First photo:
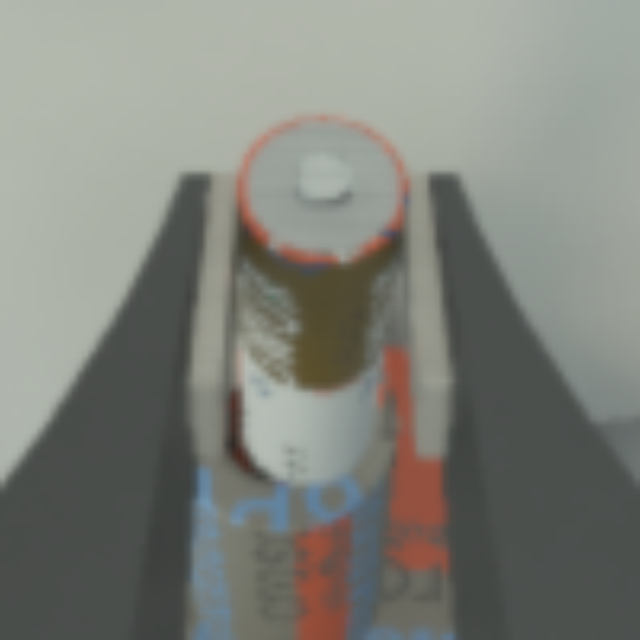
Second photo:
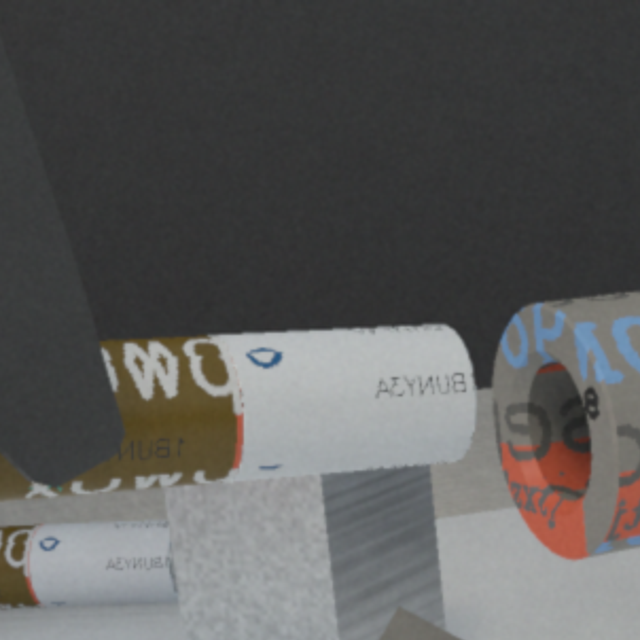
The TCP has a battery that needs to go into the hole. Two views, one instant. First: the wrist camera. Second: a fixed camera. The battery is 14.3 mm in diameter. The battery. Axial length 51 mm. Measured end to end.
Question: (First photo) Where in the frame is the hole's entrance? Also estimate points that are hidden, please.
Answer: (281, 418)
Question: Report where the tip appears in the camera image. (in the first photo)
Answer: (307, 423)
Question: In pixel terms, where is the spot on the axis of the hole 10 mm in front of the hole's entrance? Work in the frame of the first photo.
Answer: (280, 377)
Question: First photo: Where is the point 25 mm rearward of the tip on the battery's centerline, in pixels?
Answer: (314, 321)
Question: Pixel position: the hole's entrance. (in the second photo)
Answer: (550, 433)
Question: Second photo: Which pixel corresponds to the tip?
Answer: (450, 393)
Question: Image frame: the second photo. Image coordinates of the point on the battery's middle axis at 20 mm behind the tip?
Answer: (261, 406)
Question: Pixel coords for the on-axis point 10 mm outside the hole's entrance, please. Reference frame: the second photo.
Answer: (464, 447)
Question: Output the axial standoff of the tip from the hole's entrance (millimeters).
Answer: 9.5
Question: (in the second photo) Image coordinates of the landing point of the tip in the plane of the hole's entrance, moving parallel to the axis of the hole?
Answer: (531, 382)
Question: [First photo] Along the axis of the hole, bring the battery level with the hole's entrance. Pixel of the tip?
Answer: (307, 461)
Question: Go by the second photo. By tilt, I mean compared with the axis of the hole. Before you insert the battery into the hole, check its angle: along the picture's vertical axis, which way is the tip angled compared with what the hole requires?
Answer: Down
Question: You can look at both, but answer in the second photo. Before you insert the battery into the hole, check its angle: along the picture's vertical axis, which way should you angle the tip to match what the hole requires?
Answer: Up
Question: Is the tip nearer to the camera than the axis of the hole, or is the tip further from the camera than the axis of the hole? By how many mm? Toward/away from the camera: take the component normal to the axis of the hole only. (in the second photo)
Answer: 2.4 mm further
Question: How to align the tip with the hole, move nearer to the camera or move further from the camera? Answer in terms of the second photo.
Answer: Nearer
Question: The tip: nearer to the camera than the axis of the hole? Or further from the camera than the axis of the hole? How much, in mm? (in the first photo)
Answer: 5.5 mm nearer
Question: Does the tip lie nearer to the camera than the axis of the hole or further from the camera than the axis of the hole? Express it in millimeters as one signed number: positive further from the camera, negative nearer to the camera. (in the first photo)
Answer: -5.5
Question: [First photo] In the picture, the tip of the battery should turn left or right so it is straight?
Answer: right
